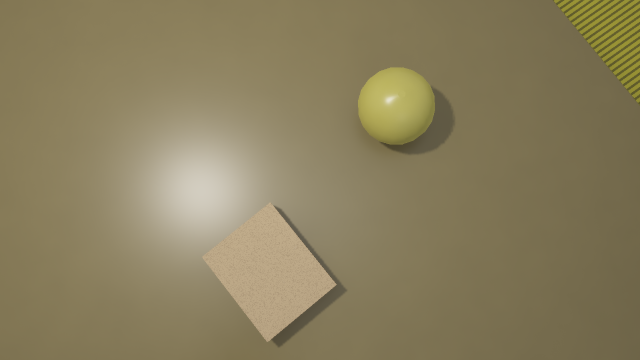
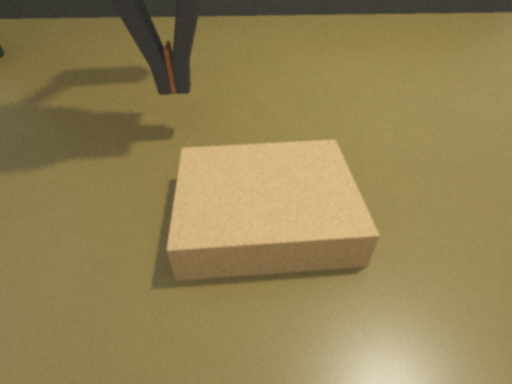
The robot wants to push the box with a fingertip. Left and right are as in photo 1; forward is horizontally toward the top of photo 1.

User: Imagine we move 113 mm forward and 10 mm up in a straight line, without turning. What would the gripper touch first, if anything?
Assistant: Nothing
